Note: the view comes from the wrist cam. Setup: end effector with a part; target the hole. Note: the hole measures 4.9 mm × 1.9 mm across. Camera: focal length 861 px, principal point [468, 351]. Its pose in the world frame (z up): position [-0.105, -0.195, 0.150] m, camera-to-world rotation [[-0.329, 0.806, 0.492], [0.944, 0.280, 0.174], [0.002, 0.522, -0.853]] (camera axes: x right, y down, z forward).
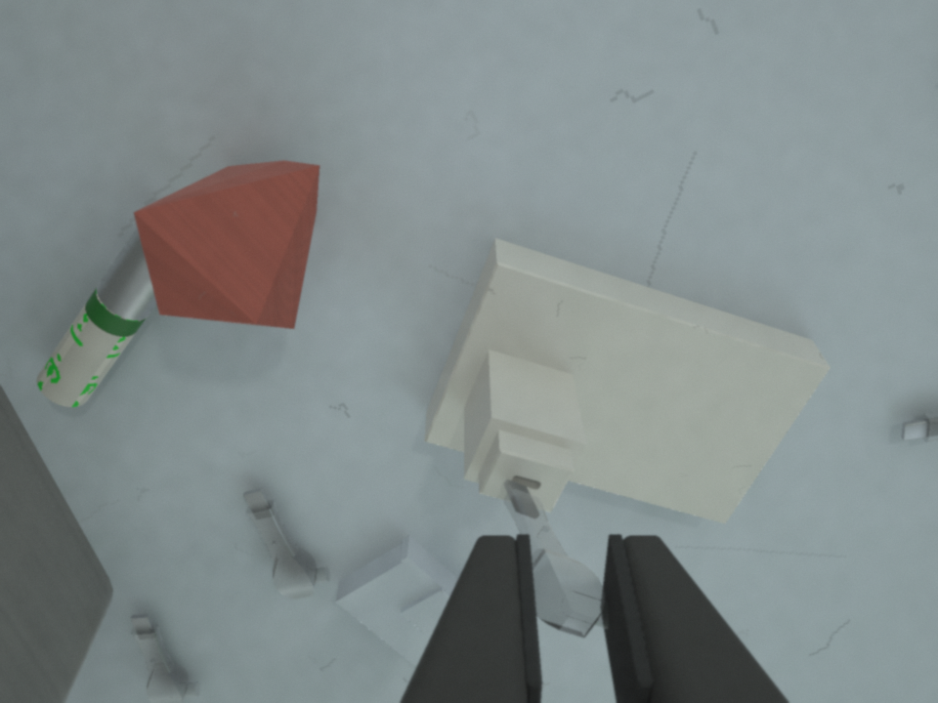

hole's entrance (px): [526, 482]
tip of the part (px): [515, 485]
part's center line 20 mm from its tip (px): [550, 563]
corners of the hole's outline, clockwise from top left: [514, 475], [541, 482], [537, 490], [510, 483]
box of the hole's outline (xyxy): [510, 475, 541, 490]
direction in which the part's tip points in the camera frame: [-0.21, -0.44, 0.87]

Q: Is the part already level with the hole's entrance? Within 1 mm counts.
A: yes
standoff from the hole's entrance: 0.5 mm
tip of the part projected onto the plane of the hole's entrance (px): [515, 483]
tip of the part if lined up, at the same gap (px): [526, 484]

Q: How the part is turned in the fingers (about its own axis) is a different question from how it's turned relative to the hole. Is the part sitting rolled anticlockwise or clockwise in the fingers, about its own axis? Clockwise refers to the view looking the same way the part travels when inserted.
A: clockwise

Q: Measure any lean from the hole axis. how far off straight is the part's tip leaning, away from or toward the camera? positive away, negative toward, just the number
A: +4°

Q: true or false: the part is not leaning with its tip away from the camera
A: false

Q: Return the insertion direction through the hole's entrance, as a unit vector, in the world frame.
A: [0.00, 0.00, -1.00]

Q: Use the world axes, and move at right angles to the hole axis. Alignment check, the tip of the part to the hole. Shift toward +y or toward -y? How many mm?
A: 1.7 mm +y

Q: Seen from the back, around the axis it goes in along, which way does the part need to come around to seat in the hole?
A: Counterclockwise

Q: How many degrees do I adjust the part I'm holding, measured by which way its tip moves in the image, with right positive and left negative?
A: 13°

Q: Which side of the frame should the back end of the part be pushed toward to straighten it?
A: Left

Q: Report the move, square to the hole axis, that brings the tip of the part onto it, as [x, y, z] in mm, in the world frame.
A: [-0.7, 1.7, 0.0]
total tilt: 13°
